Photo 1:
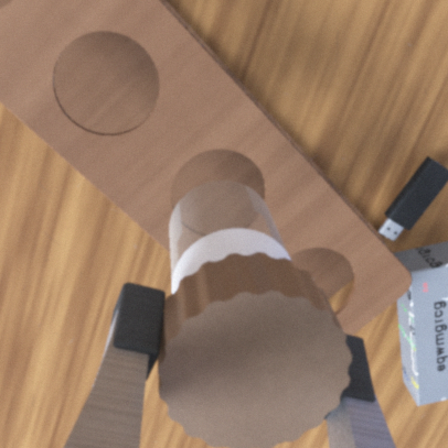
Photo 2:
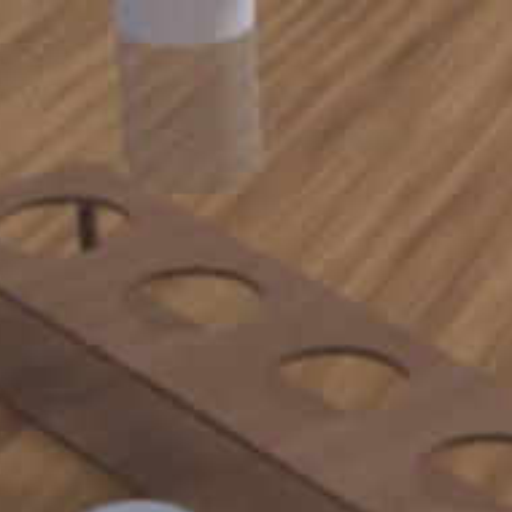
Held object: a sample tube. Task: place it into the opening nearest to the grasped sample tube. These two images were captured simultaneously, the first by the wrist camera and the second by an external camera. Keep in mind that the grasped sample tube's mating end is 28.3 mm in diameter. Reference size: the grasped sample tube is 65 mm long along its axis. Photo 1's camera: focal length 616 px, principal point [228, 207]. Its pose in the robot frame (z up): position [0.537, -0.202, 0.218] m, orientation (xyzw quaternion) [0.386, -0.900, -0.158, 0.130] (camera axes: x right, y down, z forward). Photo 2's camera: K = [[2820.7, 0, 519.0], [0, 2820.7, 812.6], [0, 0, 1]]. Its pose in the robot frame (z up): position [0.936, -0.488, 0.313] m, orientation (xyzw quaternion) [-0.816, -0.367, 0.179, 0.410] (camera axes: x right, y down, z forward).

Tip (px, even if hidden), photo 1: [220, 226]
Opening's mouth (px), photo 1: [219, 194]
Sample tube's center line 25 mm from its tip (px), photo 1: [230, 269]
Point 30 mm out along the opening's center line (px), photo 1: [229, 233]
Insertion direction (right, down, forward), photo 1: [-0.11, -0.38, 0.92]
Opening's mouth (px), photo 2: [191, 299]
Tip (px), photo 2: [193, 166]
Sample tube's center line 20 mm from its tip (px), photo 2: [187, 76]
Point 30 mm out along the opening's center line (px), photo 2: [183, 171]
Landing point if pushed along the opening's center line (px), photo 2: [202, 306]
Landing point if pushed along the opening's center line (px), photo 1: [210, 185]
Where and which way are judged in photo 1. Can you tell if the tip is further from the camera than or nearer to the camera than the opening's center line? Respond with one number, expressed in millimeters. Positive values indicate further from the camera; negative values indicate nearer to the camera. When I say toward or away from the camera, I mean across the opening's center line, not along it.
-4
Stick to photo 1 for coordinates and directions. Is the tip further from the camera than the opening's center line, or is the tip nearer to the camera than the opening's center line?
Nearer
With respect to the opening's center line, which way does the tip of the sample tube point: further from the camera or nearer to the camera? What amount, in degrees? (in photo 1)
0.0°
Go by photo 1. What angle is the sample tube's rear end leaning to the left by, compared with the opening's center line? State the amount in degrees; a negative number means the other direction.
0.0
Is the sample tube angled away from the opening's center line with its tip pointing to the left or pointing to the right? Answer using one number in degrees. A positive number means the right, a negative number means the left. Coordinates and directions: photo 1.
0.0
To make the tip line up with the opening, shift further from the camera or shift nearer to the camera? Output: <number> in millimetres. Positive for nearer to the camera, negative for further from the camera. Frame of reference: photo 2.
-4
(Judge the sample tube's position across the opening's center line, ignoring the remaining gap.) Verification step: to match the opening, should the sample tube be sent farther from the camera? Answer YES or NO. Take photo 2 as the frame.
YES
